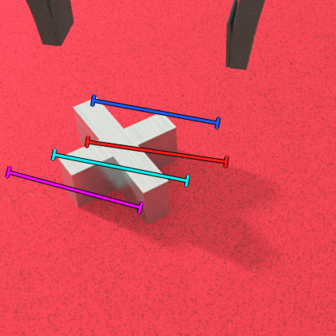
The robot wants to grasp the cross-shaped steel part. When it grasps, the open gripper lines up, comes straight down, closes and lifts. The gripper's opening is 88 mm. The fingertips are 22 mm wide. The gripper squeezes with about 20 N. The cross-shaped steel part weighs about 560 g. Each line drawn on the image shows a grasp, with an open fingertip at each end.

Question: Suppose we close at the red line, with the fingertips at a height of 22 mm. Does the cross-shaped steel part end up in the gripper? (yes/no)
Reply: no
